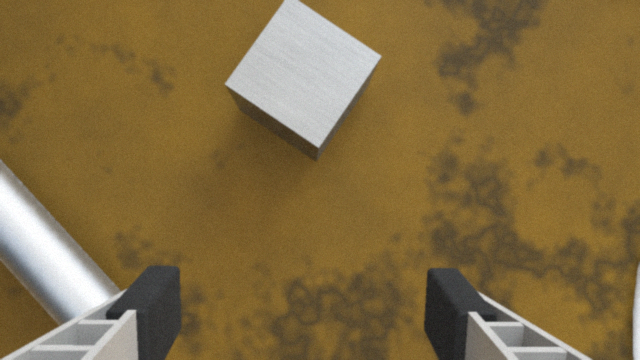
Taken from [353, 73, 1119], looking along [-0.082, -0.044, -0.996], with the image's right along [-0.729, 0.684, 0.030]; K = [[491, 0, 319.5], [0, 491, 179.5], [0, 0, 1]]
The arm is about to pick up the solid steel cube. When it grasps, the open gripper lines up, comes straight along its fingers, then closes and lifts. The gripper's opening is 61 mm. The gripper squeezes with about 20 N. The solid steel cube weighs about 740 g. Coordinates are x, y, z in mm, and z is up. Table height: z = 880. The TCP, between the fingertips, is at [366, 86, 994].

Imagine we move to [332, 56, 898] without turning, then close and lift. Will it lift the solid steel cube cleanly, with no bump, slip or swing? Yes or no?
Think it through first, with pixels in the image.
Open fingertips: [246, 163] and [380, 165]
Their height above the table: 18 mm
Way in: clear.
The fingers overlap it by 13 mm from their tips.
They meet a corner or a slope.
That's too steep for friction to hold.
Answer: No

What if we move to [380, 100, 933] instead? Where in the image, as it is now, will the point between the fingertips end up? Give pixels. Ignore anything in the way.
[301, 327]

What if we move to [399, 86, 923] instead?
[242, 330]

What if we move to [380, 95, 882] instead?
[293, 296]

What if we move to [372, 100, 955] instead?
[317, 324]
